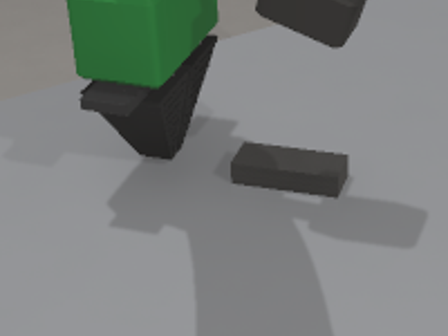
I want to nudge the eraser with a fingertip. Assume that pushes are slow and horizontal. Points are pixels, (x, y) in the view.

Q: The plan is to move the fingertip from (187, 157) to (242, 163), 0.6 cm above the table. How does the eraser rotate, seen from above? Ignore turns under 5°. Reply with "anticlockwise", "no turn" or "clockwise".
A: no turn
